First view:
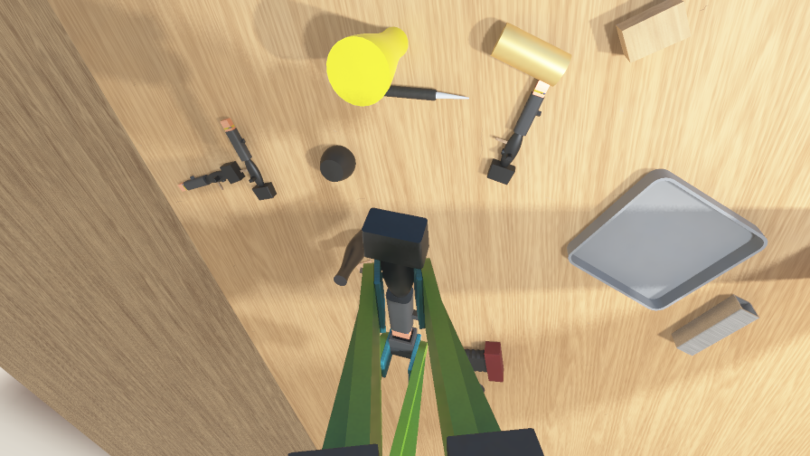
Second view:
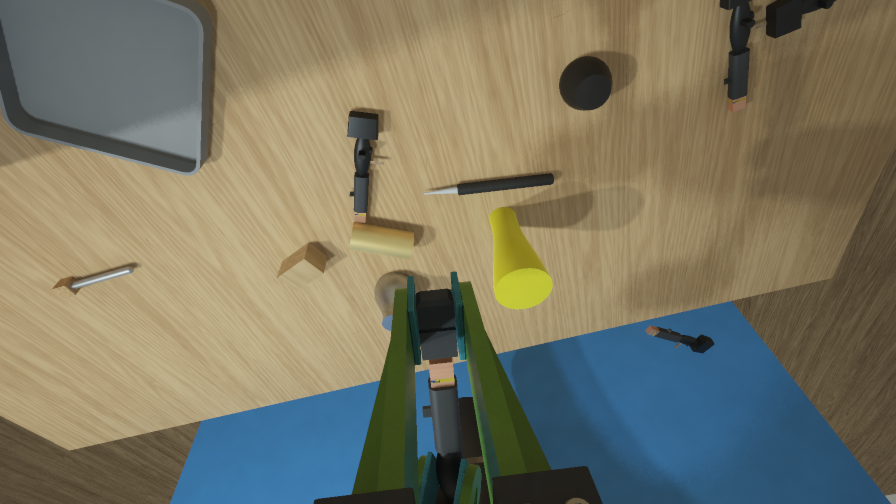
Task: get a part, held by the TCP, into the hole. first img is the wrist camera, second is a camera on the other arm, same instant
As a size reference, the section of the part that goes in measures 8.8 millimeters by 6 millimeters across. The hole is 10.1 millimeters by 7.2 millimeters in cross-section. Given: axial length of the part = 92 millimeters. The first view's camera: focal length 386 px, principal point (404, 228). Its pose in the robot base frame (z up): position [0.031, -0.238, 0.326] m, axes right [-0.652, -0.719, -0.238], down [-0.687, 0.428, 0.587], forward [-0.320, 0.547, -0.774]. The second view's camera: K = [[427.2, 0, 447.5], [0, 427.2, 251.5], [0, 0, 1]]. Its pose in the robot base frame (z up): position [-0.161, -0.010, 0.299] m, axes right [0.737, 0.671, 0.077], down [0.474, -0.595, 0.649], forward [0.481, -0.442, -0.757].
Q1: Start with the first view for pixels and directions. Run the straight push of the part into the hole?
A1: Yes. It's lined up and straight, so push it straight in.

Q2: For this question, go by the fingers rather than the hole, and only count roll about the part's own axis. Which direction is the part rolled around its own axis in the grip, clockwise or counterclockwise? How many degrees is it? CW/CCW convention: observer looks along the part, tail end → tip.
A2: 20 degrees clockwise
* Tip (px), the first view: (402, 332)
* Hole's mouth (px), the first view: (402, 333)
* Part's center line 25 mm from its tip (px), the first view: (401, 311)
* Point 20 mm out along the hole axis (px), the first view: (401, 317)
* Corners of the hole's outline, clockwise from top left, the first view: (395, 325), (414, 329), (410, 342), (391, 337)
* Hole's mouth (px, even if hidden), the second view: (439, 350)
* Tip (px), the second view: (440, 358)
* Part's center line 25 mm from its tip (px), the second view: (445, 409)
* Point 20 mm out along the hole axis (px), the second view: (443, 392)
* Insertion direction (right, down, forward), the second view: [-0.07, -0.91, -0.42]
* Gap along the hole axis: 3.2 mm
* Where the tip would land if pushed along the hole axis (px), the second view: (439, 351)
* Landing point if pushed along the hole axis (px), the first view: (402, 334)

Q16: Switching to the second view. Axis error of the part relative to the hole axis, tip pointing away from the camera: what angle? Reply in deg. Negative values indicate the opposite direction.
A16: 0
